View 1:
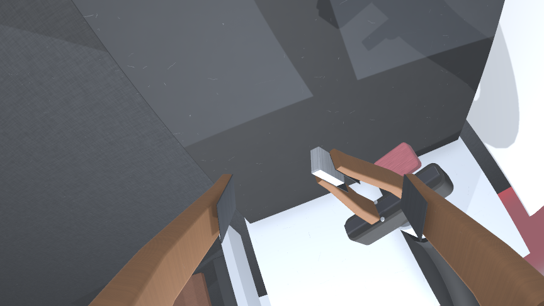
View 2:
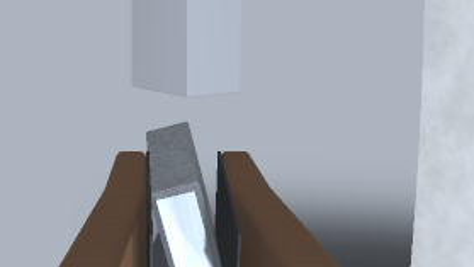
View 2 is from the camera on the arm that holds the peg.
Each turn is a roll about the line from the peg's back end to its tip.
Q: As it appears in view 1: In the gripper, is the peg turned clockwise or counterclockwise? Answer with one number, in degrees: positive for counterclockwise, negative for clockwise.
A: -15
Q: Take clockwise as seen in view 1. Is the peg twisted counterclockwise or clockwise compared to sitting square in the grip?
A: Clockwise
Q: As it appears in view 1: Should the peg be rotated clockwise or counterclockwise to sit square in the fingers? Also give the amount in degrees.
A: 15° counterclockwise
